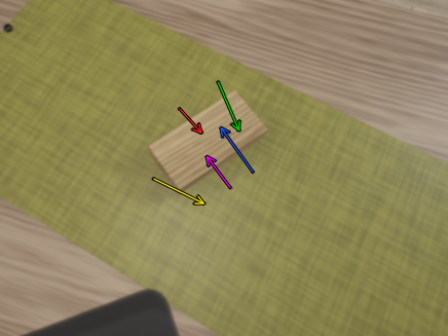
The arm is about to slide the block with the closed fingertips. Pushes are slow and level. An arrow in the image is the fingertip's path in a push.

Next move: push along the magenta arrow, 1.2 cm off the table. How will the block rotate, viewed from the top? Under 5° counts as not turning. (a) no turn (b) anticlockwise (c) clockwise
c
